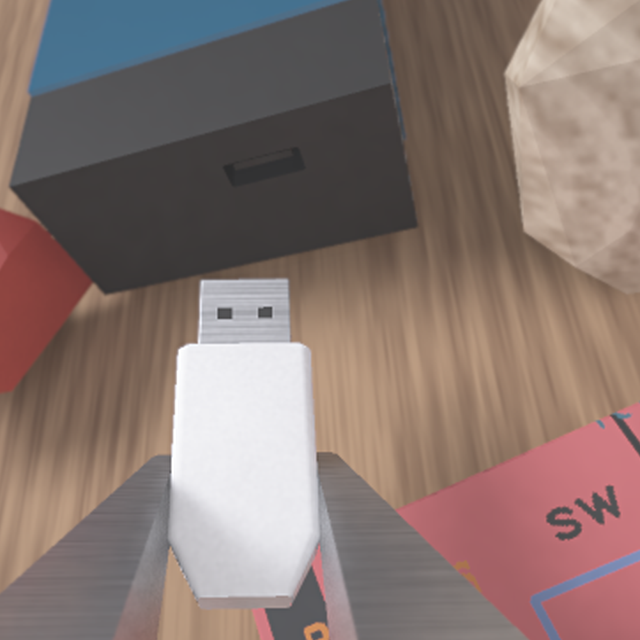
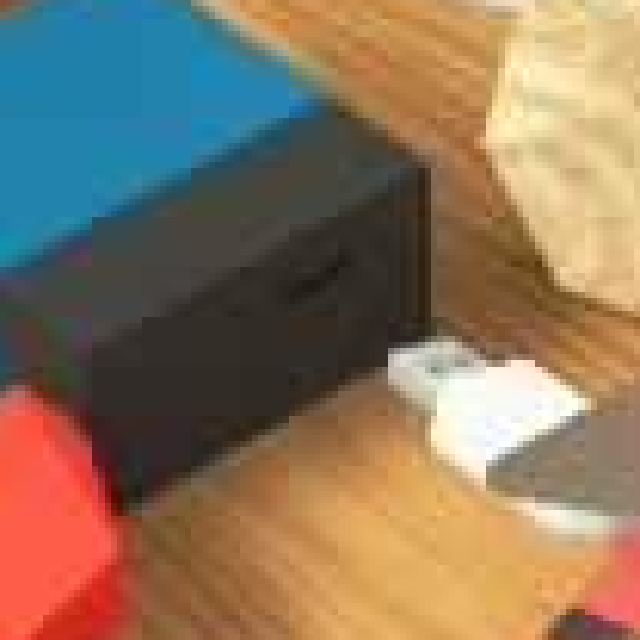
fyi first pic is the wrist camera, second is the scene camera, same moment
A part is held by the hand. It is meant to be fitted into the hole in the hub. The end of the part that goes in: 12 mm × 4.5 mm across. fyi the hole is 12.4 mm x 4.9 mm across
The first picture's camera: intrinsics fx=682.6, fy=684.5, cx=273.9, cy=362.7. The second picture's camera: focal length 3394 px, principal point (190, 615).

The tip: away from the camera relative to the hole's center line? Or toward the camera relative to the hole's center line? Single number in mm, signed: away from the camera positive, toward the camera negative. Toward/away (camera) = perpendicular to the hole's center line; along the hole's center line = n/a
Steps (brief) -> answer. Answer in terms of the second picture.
The second picture: tip at (418, 358), hole at (317, 279)
The first picture: tip at (245, 288), hole at (264, 167)
Let g be the gap along the axis, d the offset away from the second picture's camera, and s the offset downward in the second picture
s ≈ 0.9 mm
In the second picture it looks 17.4 mm out along the axis: 0.79 g + 0.61 d = 17.4
In the first picture it looks -3.0 mm across the axis (right is positive): 0.83 d - 0.56 s = -3.0
Solving: g = 24.3 mm, d = -3.0 mm
Answer: -3.0

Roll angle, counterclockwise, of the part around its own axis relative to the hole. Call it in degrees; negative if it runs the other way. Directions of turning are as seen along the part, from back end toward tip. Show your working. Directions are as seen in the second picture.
Across its tip, its midline runs from (414, 373) to (421, 344)
Matched to the hole, that would run from (418, 371) to (418, 345)
So it's rolled about 18° clockwise
Answer: -18
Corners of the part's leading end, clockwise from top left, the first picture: (200, 278), (289, 278), (288, 297), (203, 298)
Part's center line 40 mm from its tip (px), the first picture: (245, 584)
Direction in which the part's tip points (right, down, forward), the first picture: [-0.02, -0.86, 0.51]
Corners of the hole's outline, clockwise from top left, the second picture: (282, 283), (350, 246), (350, 274), (283, 311)
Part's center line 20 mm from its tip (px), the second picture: (518, 429)
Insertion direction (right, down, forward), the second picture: [-0.63, -0.51, 0.59]
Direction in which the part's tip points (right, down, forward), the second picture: [-0.63, -0.51, 0.59]
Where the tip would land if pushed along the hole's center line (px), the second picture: (302, 277)
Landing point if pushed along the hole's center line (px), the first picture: (245, 163)

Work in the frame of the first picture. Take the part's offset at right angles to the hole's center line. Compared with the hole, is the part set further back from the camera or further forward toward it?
Further forward

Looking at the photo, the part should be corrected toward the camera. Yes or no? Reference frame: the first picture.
No

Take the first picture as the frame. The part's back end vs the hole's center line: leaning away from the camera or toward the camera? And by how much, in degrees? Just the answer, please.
0°

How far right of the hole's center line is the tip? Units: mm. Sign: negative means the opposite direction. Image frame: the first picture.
-3.0

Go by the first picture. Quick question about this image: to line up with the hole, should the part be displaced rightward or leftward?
It should be displaced rightward.
